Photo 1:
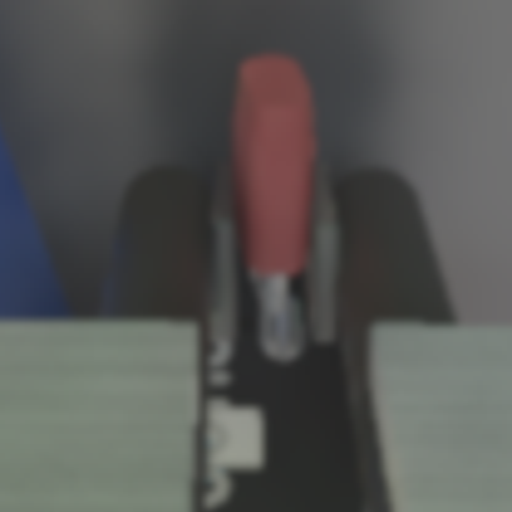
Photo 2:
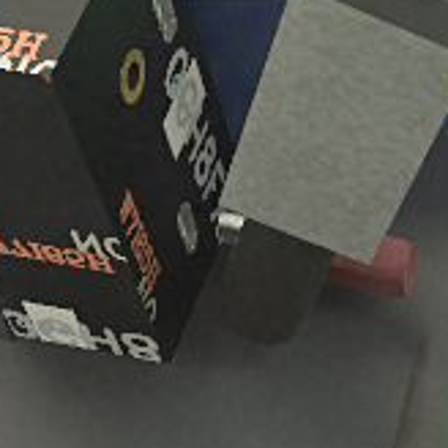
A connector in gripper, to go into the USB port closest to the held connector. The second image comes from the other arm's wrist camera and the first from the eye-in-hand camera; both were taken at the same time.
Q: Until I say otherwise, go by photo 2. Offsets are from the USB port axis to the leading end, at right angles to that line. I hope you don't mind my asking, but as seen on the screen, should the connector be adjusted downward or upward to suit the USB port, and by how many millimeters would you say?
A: Downward, 1 mm

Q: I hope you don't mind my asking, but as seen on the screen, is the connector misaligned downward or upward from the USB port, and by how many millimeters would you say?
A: Upward, 1 mm

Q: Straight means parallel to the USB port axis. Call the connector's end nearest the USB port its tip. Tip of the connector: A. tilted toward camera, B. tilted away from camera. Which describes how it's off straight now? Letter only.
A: A

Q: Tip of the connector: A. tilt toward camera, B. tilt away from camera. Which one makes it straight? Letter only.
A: B

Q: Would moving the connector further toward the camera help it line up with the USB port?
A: Yes

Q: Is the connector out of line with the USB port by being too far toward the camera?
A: No

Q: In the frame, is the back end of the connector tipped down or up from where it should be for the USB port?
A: down

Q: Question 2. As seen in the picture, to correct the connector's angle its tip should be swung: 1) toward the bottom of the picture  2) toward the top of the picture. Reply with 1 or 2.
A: 1
